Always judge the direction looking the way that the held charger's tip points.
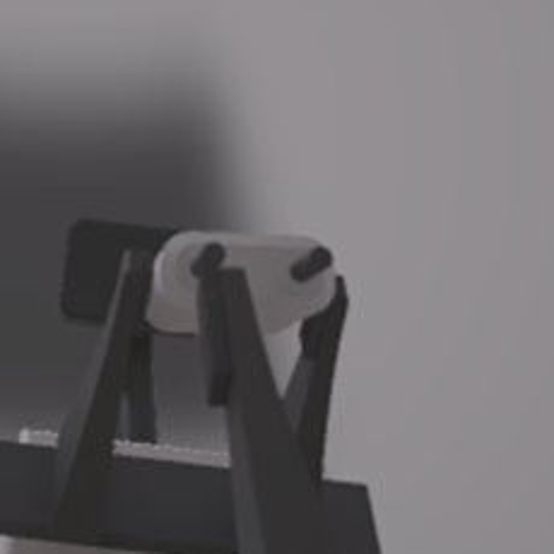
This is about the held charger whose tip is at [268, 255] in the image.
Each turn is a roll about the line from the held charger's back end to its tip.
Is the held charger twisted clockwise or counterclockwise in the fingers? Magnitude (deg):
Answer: clockwise, 5°
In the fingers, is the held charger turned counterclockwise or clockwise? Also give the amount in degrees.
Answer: clockwise, 5°
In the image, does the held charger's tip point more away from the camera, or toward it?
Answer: toward
